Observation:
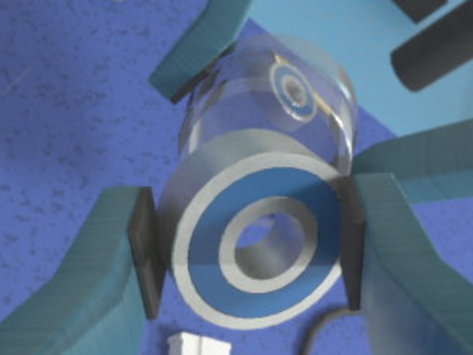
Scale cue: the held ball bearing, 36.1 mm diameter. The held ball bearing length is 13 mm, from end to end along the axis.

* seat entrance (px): (262, 160)
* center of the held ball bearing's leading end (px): (244, 217)
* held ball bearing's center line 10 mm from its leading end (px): (264, 240)
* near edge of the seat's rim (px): (279, 93)
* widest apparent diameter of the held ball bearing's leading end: 182 px
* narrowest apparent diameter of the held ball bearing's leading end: 151 px
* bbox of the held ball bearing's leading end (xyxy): [154, 128, 324, 293]
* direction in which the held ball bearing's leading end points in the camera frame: [-0.37, -0.43, 0.82]
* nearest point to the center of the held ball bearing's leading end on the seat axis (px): (244, 234)
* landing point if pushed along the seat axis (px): (263, 143)

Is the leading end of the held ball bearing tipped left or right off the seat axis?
left

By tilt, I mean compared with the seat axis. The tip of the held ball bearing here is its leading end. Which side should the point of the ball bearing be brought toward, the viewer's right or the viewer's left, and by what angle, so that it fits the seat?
The viewer's right, 27°

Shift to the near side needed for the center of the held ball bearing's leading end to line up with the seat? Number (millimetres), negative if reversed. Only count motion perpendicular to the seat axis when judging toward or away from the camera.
-5

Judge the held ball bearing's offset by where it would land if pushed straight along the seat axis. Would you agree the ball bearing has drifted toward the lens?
Yes

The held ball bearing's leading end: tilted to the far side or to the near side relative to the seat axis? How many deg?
far side, 18°

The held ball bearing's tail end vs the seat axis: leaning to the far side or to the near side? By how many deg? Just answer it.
near side, 18°
